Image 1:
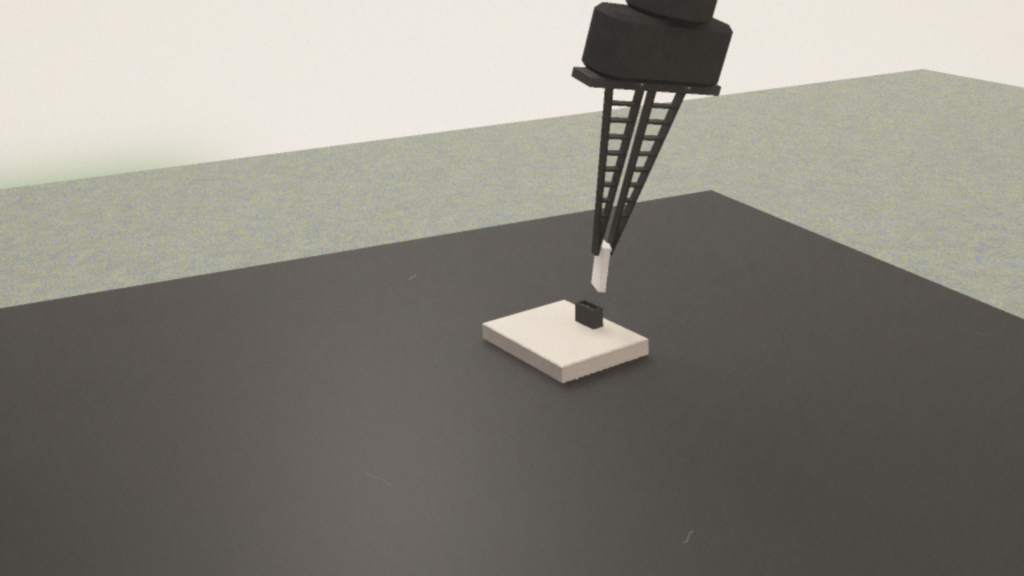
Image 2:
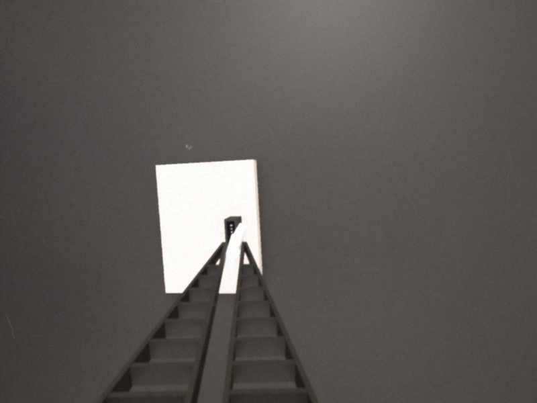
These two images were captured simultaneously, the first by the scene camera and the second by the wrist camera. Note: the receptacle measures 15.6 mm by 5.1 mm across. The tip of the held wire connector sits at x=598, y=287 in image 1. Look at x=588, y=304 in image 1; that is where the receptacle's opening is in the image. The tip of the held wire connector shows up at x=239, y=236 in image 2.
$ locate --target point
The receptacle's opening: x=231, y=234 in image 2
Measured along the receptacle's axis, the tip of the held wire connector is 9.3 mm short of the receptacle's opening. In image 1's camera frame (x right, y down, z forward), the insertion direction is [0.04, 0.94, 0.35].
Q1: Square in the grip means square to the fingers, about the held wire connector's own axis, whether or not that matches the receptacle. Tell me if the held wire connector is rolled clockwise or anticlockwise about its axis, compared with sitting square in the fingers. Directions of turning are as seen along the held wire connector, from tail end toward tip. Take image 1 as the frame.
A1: Clockwise

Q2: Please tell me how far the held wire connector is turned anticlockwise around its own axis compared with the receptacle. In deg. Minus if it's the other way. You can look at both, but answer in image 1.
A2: -21

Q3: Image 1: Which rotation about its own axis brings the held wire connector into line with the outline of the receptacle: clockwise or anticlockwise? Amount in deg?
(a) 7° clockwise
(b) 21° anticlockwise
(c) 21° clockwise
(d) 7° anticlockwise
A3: b

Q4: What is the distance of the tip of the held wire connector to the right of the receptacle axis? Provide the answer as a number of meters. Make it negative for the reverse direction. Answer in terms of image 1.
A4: 0.0059

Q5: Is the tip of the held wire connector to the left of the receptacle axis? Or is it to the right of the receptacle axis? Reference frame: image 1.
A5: Right

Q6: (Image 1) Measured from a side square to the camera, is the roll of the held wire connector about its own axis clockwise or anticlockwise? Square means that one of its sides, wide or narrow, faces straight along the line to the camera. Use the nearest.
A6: Anticlockwise

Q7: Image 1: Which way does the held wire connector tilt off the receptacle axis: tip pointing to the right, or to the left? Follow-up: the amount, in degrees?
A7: Left, 7°

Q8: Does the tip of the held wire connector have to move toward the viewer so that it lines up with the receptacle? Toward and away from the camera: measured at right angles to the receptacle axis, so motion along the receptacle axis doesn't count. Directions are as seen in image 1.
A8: Yes

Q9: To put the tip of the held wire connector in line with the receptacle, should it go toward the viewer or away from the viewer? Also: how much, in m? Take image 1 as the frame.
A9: Toward, 0.0048 m
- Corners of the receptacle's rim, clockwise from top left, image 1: x=577, y=302, x=584, y=300, x=599, y=307, x=593, y=309
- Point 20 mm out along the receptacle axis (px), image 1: x=588, y=274
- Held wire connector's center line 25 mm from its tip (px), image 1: x=602, y=249
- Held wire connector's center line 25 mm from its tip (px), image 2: x=233, y=250
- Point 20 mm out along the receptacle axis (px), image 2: x=221, y=241
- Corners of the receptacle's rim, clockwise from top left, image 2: x=226, y=221, x=234, y=221, x=236, y=247, x=227, y=247
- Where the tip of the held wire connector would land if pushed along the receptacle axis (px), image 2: x=243, y=233
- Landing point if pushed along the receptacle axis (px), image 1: x=598, y=301
